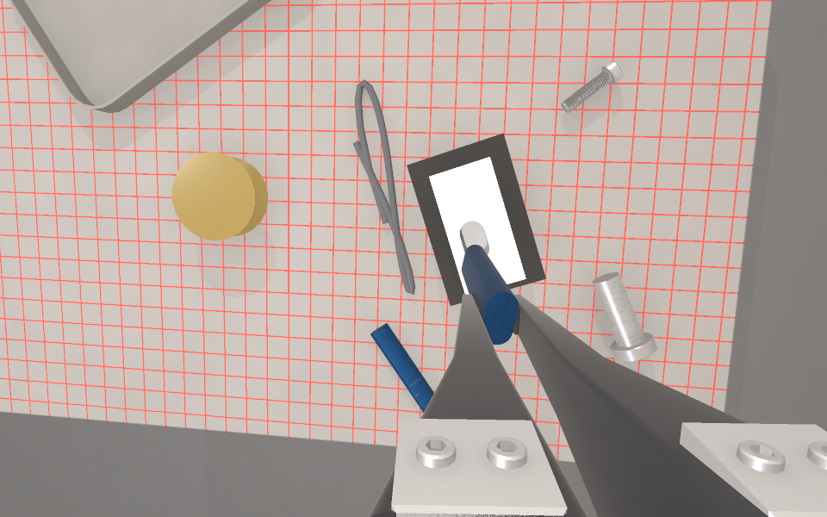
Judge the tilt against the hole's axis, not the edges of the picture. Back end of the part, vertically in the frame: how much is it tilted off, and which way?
4.6°, down
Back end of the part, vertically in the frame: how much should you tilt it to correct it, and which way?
4.6°, up
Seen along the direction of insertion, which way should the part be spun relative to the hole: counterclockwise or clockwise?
It should be spun counterclockwise.
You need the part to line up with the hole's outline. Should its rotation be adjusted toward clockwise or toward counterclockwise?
It should be adjusted toward counterclockwise.
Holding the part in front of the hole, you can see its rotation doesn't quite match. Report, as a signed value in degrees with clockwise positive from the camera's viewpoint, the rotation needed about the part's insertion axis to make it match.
-29.1 degrees
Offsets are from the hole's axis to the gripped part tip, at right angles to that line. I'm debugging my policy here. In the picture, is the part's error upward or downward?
Downward
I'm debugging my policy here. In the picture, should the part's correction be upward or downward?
Upward
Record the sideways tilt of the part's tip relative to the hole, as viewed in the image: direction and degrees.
Left, 5.5°
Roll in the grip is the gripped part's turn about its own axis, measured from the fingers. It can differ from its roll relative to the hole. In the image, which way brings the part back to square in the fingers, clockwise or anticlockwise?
anticlockwise
